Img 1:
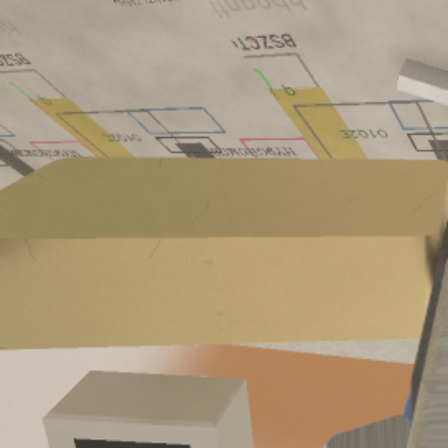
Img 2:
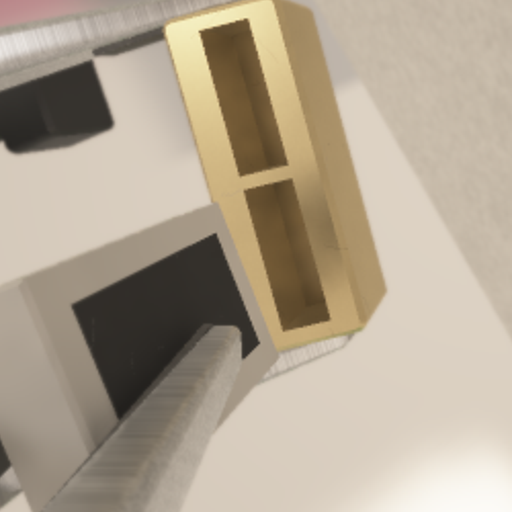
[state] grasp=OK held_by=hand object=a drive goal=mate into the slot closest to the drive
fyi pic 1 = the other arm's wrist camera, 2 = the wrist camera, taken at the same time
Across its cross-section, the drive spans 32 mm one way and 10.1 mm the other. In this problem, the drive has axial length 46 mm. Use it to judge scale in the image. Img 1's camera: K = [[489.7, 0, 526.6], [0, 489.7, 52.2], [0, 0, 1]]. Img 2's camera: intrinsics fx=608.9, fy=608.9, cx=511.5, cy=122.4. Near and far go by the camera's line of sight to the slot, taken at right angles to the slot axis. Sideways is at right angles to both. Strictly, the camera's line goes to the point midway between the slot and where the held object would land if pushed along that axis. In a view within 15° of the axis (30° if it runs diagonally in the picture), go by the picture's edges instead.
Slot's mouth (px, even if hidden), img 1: (144, 292)
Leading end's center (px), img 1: (148, 395)
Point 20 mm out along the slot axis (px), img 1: (158, 376)
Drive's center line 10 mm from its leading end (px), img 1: (155, 435)
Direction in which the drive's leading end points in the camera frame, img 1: [0.05, -0.97, -0.25]
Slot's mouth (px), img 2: (287, 255)
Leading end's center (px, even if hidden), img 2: (225, 288)
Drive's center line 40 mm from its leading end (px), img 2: (69, 397)
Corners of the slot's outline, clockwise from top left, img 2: (243, 190), (292, 178), (331, 320), (282, 331)
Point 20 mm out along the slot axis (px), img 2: (247, 285)
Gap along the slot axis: 20 mm
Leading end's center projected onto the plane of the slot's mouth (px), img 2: (269, 257)
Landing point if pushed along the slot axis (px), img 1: (133, 308)
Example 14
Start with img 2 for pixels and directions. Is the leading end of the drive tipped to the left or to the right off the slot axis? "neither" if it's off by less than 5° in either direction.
neither
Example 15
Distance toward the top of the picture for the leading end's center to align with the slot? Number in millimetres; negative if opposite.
0
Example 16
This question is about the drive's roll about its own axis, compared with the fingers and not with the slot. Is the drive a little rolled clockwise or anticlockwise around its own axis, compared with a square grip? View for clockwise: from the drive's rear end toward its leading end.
Anticlockwise
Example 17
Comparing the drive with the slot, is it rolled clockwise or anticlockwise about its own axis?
Anticlockwise
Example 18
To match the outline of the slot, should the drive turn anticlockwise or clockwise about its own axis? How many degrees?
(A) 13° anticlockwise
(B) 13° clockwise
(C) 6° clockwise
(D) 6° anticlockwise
C
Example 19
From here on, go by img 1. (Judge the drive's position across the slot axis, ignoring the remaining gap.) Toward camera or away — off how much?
4 mm toward the camera.
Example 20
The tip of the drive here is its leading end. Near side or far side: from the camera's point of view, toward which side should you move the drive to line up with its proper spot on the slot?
Far side
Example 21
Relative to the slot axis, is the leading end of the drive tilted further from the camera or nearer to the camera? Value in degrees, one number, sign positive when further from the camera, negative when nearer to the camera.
0
